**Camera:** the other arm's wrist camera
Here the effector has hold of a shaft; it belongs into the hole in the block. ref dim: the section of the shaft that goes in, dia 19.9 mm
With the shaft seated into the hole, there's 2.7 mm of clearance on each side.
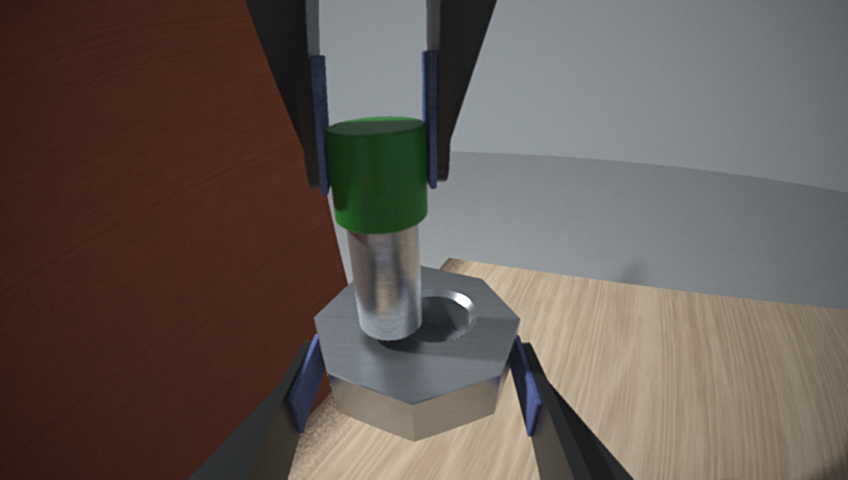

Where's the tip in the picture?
(390, 319)
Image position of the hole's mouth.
(434, 313)
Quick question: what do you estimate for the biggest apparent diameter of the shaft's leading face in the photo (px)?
62
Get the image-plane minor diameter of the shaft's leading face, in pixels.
39
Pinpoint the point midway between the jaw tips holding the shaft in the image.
(378, 182)
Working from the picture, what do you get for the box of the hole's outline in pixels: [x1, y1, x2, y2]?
[397, 292, 471, 337]
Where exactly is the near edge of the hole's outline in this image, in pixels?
(436, 338)
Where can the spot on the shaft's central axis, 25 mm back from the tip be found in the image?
(384, 250)
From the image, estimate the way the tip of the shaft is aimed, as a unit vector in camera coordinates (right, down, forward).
[0.02, 0.90, 0.44]
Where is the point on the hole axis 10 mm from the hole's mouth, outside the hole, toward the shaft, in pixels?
(434, 289)
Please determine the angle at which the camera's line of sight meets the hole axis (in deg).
51
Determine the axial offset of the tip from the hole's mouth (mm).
4
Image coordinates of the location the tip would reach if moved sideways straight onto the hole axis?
(434, 303)
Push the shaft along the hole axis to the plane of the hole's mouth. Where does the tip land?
(391, 328)
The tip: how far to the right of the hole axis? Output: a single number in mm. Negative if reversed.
-14
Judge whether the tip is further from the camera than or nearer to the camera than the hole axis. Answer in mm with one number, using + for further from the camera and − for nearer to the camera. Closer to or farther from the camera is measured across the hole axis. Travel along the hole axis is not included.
-7
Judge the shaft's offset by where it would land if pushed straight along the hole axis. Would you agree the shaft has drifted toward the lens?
Yes
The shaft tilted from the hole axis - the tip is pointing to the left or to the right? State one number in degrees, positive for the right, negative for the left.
1
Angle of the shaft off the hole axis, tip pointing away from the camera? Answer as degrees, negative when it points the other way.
0
